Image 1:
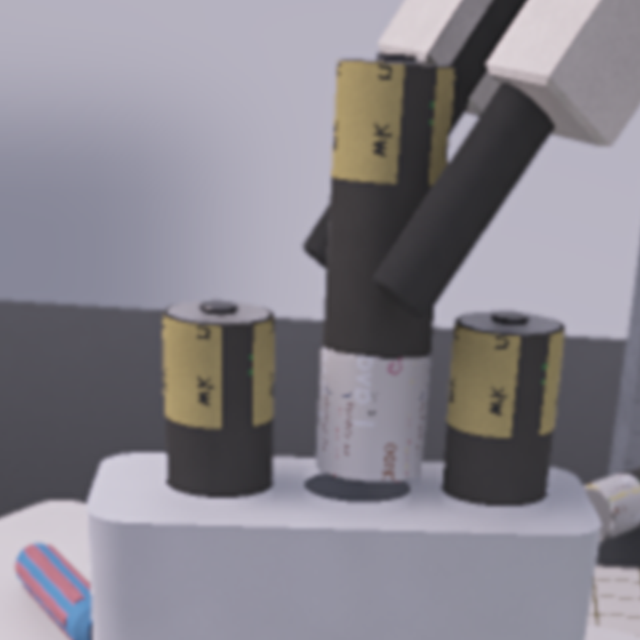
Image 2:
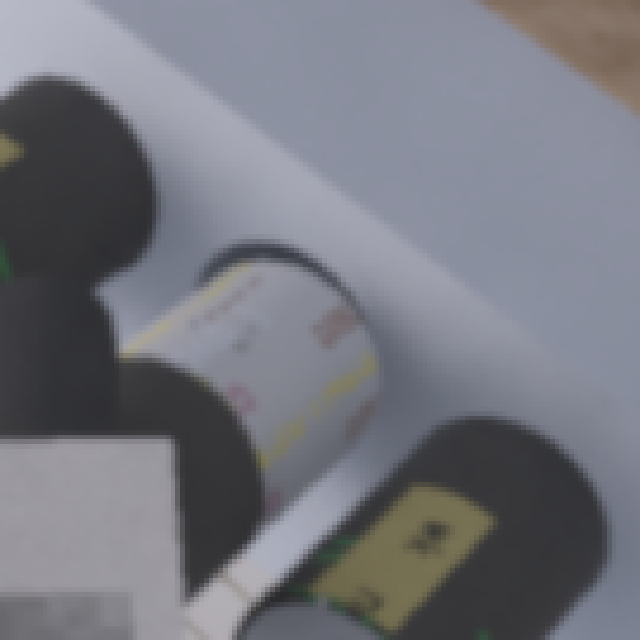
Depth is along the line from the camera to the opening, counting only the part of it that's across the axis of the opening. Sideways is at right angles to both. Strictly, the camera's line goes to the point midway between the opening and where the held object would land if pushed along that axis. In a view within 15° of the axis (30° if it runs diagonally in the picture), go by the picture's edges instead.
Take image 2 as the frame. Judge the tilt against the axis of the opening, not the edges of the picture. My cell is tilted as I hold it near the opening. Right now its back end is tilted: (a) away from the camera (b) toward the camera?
b
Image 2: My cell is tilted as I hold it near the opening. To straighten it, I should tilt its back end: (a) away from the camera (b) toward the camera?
a
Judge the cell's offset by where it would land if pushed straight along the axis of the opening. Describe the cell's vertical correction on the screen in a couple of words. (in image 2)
Move it up
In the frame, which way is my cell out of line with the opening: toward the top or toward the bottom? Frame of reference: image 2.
bottom
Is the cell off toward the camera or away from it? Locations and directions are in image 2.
toward
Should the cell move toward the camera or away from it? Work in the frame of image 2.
away
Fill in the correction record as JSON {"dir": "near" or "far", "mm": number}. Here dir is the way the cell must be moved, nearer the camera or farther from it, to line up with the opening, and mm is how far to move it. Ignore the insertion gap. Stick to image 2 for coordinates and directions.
{"dir": "far", "mm": 1.4}
